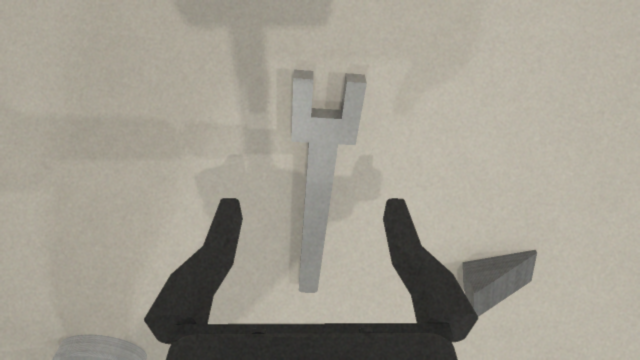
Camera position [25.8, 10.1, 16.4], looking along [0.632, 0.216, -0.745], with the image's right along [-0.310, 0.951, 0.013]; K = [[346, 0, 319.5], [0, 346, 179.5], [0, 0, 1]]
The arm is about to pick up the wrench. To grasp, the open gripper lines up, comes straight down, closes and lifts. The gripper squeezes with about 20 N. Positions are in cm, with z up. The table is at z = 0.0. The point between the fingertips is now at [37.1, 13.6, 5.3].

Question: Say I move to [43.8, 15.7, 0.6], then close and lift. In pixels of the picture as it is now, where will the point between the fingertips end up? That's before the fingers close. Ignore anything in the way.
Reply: [314, 229]

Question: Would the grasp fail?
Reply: No.

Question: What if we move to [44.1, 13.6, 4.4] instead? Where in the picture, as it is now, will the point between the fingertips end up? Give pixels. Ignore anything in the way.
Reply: [279, 274]

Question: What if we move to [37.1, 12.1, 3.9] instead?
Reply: [285, 182]

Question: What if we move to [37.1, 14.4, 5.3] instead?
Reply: [329, 213]

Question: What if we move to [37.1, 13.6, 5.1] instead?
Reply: [313, 206]

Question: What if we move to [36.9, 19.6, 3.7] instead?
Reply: [421, 207]

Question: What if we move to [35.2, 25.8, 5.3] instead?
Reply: [553, 234]

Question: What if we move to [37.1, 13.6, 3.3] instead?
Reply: [313, 181]

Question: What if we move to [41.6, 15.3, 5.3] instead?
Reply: [319, 268]
